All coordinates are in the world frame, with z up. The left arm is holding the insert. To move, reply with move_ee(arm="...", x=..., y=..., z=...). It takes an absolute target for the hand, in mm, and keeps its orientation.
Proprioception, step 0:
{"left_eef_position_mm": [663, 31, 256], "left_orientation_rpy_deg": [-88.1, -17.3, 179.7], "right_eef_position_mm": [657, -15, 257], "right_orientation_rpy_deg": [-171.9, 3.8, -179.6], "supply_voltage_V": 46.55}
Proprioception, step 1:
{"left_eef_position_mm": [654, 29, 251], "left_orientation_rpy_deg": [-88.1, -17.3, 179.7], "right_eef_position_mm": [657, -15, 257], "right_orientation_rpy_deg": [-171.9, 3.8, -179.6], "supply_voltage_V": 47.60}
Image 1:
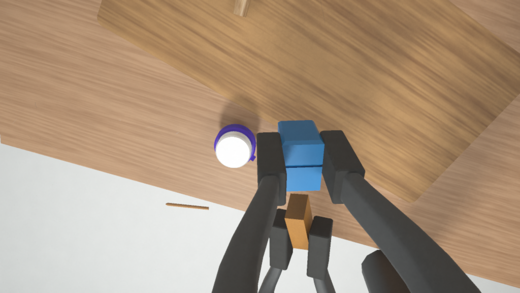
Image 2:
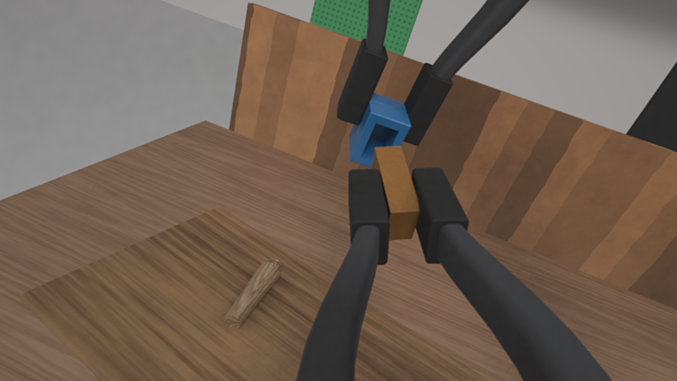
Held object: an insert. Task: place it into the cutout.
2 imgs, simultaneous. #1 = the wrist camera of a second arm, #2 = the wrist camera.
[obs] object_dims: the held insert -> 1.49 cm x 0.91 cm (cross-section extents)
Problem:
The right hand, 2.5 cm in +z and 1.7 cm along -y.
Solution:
move_ee(arm="right", x=657, y=-32, z=282)

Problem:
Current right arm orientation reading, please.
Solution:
[-171.9, 3.8, -179.6]
